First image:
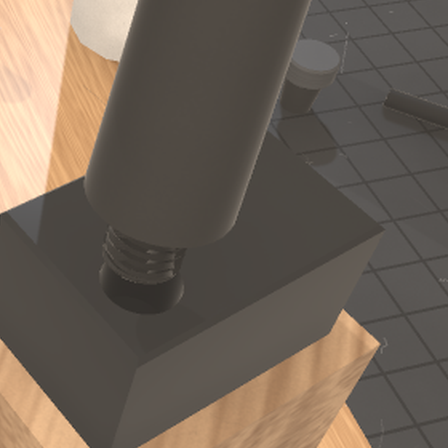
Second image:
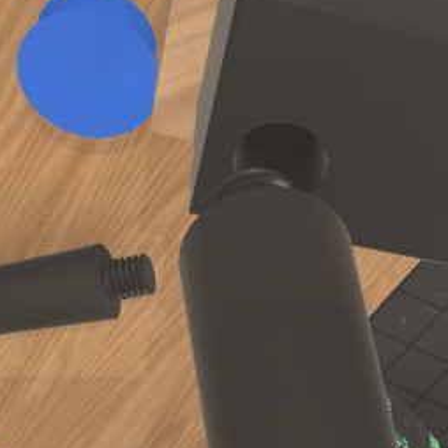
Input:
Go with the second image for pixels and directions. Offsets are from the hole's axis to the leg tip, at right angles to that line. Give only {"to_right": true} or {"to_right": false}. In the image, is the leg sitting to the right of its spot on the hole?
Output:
{"to_right": false}
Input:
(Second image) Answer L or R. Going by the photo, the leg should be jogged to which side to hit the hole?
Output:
R
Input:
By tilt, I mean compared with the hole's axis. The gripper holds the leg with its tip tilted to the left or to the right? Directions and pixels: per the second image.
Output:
The tip is tilted to the left.
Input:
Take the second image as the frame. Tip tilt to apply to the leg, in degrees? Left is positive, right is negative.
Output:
-6.5°
